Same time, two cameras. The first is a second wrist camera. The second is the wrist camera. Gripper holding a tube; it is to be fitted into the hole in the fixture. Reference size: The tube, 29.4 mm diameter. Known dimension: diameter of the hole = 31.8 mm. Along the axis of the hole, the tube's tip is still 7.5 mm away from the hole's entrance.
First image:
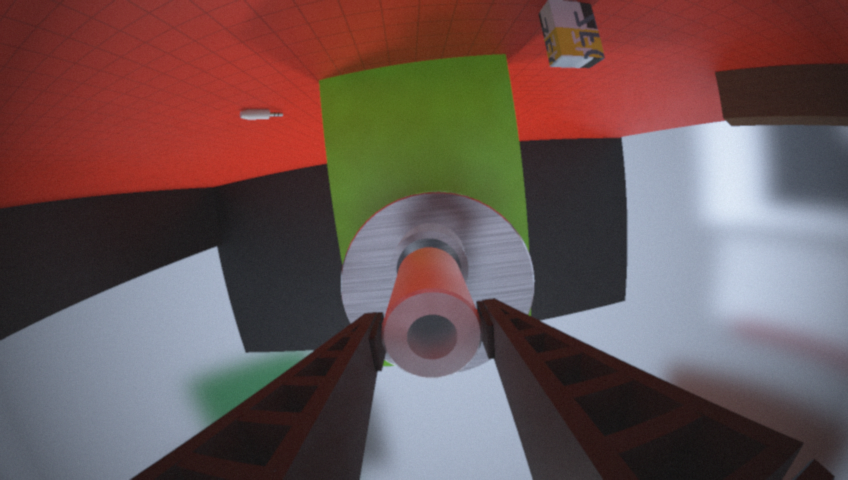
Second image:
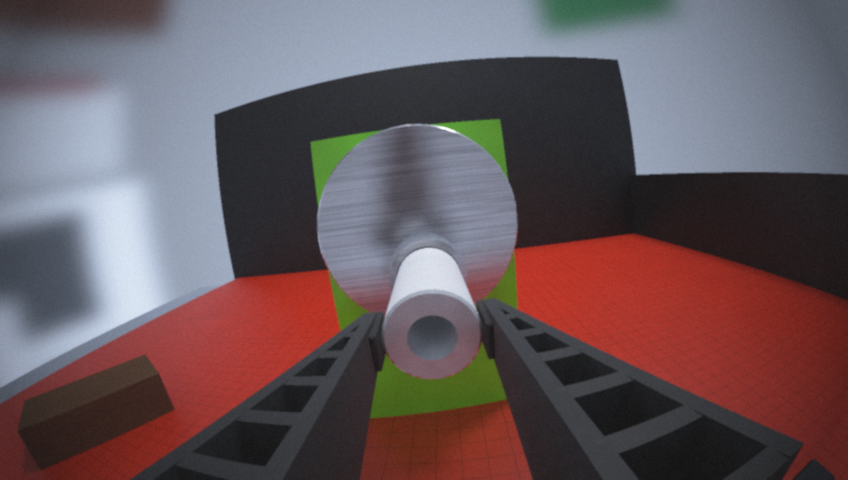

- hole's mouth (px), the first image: (428, 270)
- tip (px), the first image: (429, 278)
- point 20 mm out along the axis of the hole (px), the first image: (427, 283)
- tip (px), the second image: (429, 279)
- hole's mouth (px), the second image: (428, 278)
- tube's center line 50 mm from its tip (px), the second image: (431, 322)
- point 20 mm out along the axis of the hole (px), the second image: (431, 290)
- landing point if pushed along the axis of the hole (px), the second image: (428, 275)
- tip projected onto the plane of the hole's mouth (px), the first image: (429, 273)

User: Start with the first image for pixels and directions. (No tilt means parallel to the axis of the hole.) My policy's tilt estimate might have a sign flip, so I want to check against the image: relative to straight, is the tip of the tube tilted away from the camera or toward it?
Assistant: The tip is tilted away from the camera.

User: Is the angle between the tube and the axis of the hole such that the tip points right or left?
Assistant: left

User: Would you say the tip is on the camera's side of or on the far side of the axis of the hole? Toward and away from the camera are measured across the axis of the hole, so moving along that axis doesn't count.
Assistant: far side

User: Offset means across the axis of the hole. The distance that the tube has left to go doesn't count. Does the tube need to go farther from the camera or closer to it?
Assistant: Closer to the camera, by 1.7 mm.

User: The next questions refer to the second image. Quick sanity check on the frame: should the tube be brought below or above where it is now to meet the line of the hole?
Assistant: Below
